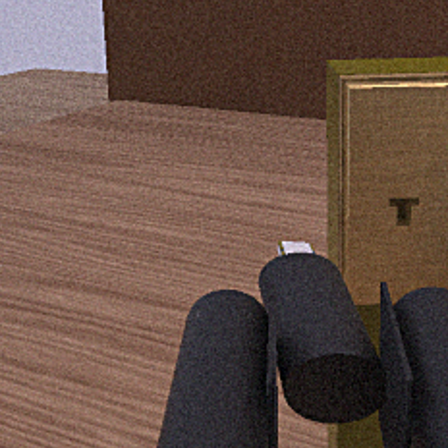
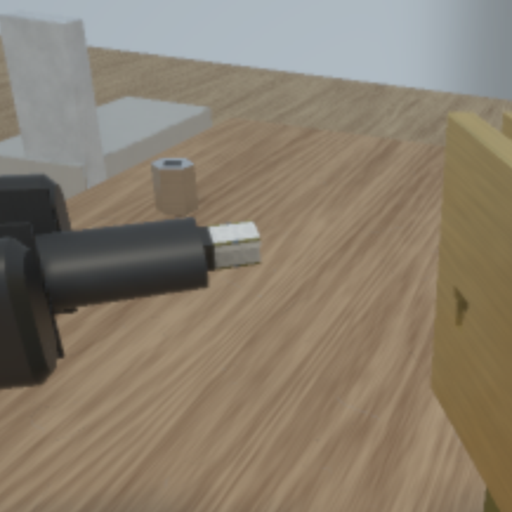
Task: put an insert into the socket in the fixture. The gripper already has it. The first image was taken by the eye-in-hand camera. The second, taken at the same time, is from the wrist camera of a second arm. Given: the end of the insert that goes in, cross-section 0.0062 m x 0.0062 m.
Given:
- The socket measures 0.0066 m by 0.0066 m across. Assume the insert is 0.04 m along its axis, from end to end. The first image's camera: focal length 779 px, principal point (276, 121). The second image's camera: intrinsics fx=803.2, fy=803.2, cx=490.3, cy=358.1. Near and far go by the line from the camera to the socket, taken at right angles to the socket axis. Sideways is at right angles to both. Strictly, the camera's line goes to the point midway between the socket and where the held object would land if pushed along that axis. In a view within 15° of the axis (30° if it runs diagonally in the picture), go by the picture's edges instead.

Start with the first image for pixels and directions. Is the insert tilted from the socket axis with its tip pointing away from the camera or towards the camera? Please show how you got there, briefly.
If it were straight, the insert would be seen about 23° from end-on
It's seen about 27° from end-on
Its rear end leans 27 - 23 = 4° away from the camera, so its tip points towards the camera
Final answer: towards
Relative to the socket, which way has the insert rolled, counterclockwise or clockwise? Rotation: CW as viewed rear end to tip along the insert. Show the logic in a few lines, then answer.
Across its tip, its midline runs from (275, 255) to (308, 257)
Matched to the socket, that would run from (275, 257) to (308, 255)
So it's rolled about 9° clockwise
Final answer: clockwise
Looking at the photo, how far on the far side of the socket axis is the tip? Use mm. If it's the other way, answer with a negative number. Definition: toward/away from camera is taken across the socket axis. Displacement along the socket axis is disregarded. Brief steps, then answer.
The first image: tip at (292, 256), socket at (403, 211)
The second image: tip at (258, 244), socket at (459, 312)
Let g be the gap along the axis, d the offset away from the first image's camera, and s the offset to the right in the first image
s ≈ -24.2 mm
In the first image it looks -3.7 mm out along the axis: 0.4 g + 0.9 d + 0.16 s = -3.7
In the second image it looks 33.9 mm out along the axis: 0.95 g + 0.04 d - 0.32 s = 33.9
Solving: g = 28.0 mm, d = -12.3 mm
Final answer: -12.3
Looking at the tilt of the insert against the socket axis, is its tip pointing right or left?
left
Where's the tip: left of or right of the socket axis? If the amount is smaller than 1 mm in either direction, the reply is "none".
left
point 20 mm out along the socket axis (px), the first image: (425, 246)
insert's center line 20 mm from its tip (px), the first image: (310, 312)
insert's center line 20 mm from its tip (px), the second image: (134, 261)
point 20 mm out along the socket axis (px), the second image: (335, 323)
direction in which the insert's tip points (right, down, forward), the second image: [0.91, -0.19, 0.38]
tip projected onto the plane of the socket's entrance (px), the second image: (413, 236)
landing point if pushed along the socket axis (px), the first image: (282, 206)
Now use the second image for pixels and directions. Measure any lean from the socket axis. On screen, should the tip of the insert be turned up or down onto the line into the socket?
down
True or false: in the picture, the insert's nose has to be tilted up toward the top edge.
False
